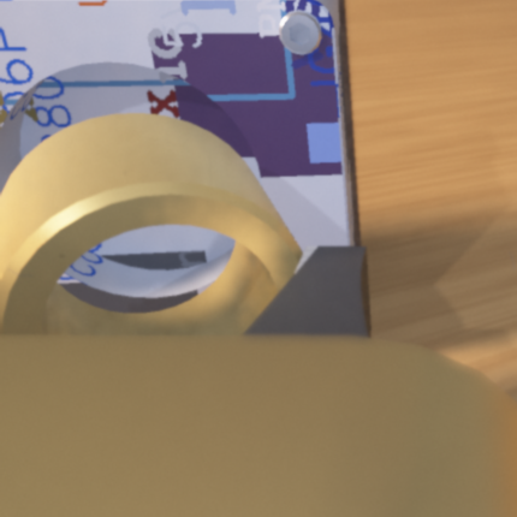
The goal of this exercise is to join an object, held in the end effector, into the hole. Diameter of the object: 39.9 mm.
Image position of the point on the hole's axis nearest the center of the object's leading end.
(108,226)
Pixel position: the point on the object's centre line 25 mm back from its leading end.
(165,313)
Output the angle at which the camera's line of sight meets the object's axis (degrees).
26 degrees
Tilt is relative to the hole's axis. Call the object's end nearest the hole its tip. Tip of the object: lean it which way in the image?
Right
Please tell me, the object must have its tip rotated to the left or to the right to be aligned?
To the right.
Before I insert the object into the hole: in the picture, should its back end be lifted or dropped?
Lifted
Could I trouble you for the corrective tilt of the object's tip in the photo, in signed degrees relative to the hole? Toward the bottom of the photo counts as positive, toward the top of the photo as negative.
+4°
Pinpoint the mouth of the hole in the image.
(133,188)
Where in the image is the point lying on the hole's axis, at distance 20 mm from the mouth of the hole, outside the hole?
(101,236)
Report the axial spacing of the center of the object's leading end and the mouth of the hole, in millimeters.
16.4 mm
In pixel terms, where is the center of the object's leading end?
(142,234)
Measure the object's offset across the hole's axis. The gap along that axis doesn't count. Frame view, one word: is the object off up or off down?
down
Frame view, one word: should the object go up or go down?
up
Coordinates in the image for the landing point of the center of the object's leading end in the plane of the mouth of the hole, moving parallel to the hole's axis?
(164,196)
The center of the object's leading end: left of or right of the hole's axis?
Right
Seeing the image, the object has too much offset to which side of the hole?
The right
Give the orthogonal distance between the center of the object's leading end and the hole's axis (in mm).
5.1 mm
